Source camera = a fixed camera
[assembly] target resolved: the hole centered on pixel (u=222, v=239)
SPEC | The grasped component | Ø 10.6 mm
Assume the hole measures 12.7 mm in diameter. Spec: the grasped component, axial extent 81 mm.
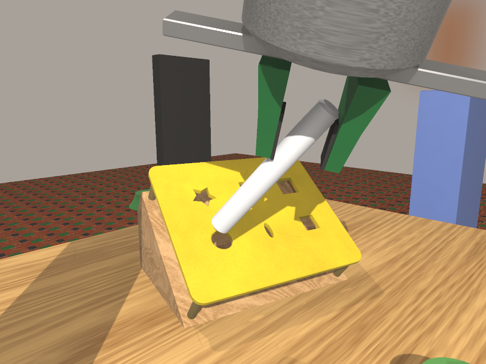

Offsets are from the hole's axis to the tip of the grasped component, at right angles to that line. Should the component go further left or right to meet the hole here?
right
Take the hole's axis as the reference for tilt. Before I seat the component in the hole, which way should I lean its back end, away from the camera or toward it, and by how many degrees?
Toward the camera, by 11.1 degrees.
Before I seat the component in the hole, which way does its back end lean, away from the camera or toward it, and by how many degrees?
Away from the camera, by 11.1 degrees.
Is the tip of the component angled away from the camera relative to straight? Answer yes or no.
no
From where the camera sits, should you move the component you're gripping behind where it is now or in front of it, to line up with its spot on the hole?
Behind
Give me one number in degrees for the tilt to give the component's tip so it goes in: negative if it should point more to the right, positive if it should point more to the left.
-15.4°
